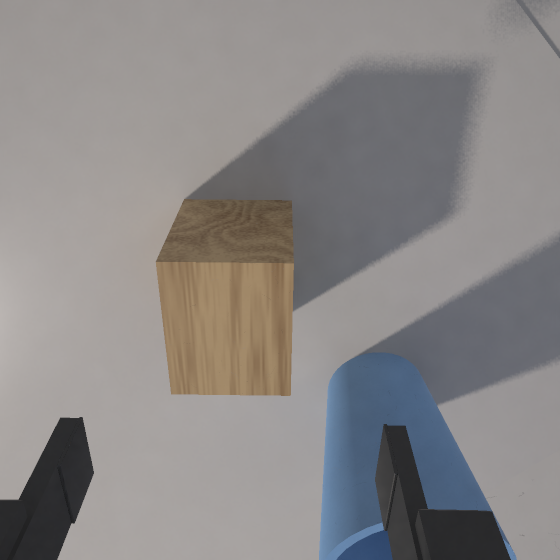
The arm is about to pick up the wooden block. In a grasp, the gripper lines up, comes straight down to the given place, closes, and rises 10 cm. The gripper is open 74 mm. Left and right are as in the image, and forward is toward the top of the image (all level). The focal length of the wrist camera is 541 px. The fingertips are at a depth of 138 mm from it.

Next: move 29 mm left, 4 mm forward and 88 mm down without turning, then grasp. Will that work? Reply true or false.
false

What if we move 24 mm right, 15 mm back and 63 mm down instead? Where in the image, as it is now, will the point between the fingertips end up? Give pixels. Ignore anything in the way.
(315, 350)

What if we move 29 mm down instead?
(241, 375)
